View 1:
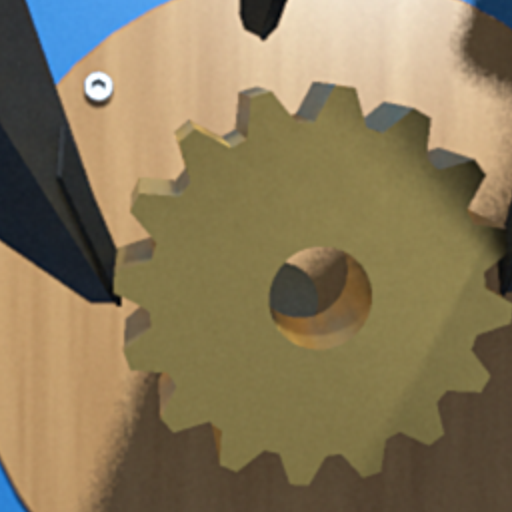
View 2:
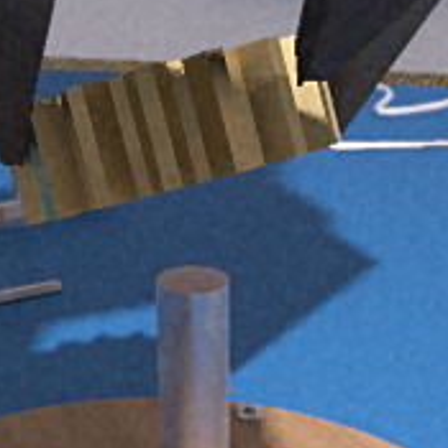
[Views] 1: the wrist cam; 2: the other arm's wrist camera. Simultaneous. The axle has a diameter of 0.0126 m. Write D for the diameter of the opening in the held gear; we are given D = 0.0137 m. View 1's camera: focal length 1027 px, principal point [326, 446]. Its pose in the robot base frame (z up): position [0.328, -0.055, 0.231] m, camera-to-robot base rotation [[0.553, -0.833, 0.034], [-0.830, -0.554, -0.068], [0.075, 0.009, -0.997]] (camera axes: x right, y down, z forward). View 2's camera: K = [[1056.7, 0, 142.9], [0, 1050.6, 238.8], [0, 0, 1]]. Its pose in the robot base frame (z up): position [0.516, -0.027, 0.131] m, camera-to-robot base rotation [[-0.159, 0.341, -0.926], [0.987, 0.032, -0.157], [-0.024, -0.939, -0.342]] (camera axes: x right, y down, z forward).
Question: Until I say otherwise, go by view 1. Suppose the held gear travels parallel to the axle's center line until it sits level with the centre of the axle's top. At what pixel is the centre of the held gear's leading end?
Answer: [296, 289]
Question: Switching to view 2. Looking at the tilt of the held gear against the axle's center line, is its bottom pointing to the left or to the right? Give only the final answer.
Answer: Right
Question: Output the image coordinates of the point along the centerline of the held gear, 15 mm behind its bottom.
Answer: [158, 95]
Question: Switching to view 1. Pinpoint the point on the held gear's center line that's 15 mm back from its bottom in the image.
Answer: [317, 294]
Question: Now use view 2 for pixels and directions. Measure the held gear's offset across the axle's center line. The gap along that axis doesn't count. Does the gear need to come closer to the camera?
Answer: No.
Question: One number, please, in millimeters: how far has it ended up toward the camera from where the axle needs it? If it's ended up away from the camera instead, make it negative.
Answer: +3 mm
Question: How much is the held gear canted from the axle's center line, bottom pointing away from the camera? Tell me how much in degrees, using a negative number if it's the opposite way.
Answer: -16
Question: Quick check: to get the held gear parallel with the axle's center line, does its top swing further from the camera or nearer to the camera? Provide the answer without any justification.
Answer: Nearer
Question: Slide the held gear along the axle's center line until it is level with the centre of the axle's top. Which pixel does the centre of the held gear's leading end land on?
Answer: [183, 285]
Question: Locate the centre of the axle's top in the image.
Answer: [192, 279]
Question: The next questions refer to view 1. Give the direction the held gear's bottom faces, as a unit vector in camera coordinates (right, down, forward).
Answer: [-0.17, -0.36, 0.92]
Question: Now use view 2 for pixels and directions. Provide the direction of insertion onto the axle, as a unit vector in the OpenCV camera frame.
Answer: [0.02, 0.94, 0.34]
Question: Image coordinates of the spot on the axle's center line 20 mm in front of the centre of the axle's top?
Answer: [191, 167]
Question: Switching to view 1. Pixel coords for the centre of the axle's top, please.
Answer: [279, 300]
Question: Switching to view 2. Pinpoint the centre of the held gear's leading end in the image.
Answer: [181, 184]
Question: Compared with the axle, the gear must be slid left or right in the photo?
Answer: Right
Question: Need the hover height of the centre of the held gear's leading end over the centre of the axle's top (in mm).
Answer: 18 mm
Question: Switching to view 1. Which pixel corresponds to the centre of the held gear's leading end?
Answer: [301, 272]
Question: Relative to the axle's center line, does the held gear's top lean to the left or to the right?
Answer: Right
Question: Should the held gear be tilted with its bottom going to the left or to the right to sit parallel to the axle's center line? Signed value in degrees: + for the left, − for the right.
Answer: -6
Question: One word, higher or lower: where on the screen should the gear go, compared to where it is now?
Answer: lower
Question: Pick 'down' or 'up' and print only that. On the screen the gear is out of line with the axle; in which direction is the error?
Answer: up
